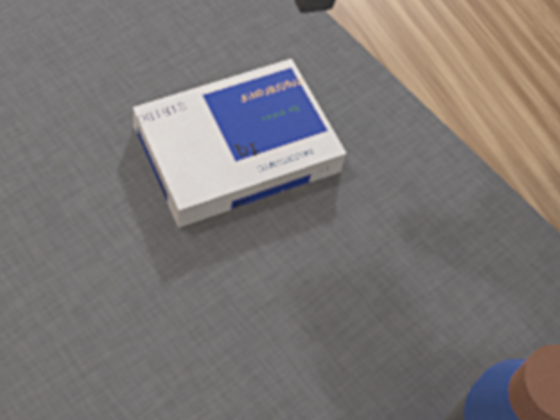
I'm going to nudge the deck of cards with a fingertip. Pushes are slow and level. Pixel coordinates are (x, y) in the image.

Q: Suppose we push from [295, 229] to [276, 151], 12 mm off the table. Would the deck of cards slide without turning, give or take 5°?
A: No.
